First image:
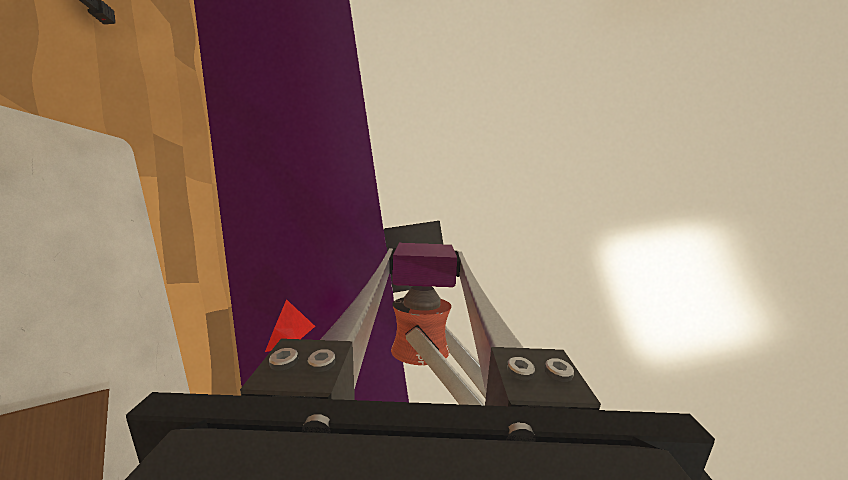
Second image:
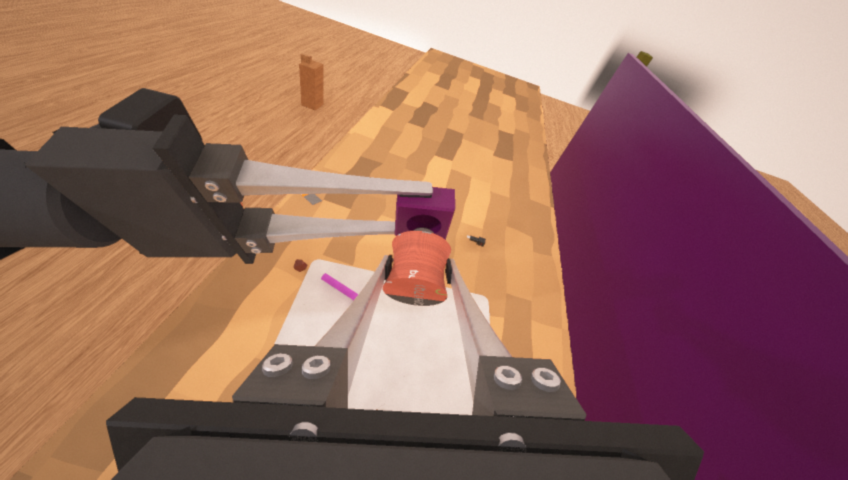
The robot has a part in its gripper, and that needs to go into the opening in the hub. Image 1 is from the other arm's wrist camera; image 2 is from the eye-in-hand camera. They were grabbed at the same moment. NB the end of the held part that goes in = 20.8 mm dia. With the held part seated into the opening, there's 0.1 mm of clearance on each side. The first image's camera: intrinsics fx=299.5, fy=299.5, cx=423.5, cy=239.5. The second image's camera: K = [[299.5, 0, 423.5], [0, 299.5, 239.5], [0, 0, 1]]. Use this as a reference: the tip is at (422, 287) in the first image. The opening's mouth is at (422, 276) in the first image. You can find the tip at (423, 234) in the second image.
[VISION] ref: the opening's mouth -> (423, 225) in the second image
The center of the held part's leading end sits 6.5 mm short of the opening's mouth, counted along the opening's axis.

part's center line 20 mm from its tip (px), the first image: (421, 322)
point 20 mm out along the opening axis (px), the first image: (421, 310)
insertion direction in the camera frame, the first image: [0.04, -0.98, -0.18]
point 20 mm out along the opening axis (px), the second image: (422, 254)
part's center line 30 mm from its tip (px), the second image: (416, 281)
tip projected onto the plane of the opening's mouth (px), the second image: (423, 225)
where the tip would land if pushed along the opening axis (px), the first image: (423, 276)

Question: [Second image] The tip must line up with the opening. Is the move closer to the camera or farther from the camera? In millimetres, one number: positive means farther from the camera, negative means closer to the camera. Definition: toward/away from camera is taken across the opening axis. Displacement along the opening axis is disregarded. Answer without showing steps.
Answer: 0

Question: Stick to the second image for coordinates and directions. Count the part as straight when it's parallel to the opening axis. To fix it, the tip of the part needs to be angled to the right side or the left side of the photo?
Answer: It needs to be angled to the left side.

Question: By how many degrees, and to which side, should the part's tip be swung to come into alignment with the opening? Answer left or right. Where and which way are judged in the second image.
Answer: 5 degrees, left

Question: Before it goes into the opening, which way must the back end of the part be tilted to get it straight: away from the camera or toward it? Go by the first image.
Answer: The back end must be tilted 5° away from the camera.
